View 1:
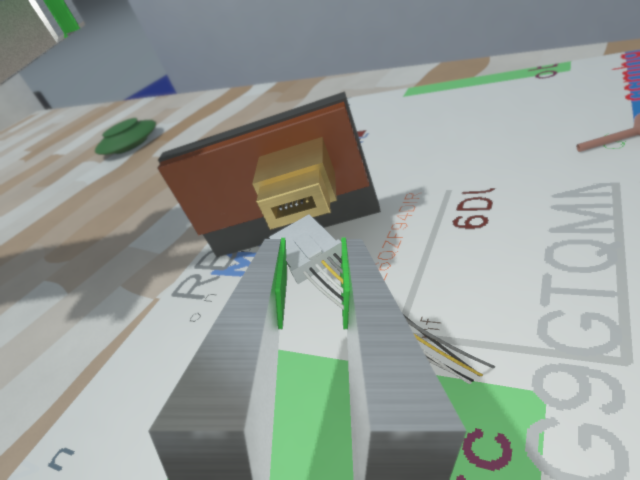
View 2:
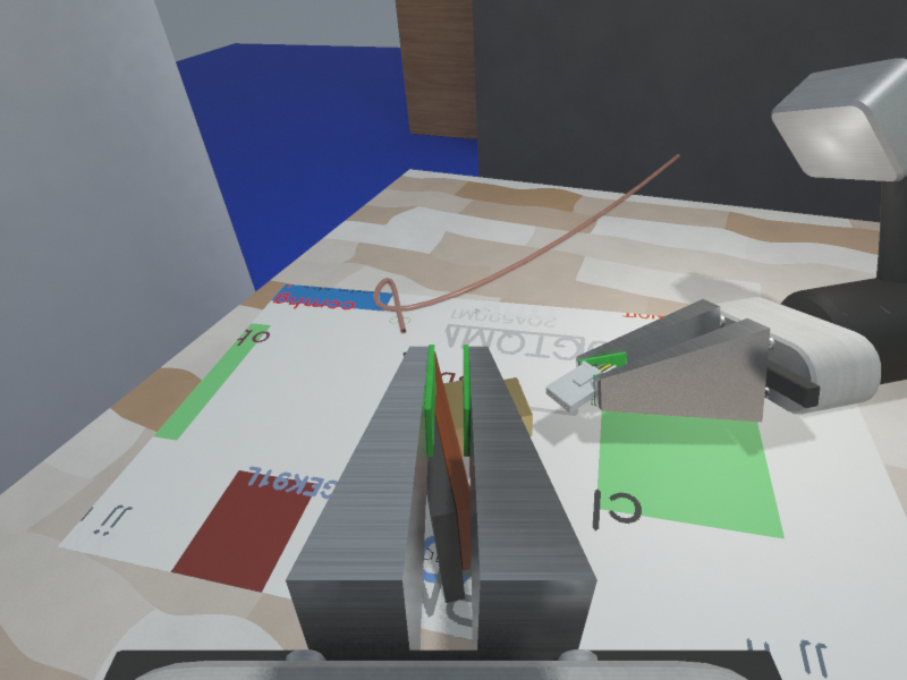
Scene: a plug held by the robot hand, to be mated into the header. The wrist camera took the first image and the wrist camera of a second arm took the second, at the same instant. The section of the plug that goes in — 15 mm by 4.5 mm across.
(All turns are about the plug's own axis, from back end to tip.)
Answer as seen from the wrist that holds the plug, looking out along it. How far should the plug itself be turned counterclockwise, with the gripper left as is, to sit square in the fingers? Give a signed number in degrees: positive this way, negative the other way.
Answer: -22
